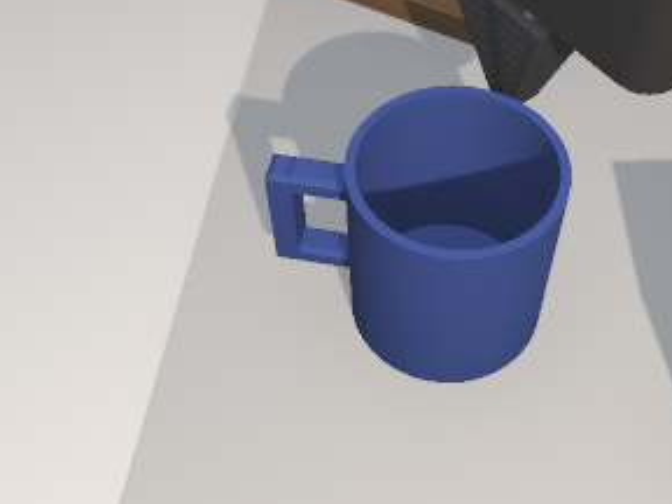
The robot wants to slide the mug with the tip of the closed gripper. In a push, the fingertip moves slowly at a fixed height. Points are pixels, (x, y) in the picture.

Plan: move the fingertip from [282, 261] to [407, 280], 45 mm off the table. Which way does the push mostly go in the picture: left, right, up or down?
right

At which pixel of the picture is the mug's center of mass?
[433, 245]

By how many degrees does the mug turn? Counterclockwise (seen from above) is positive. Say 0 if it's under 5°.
30
